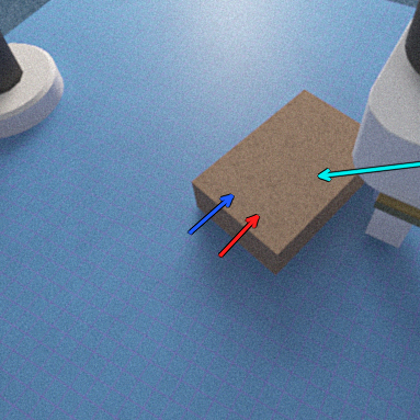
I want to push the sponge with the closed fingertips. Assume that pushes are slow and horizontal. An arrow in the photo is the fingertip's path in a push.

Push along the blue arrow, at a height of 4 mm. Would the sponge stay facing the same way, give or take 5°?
No.
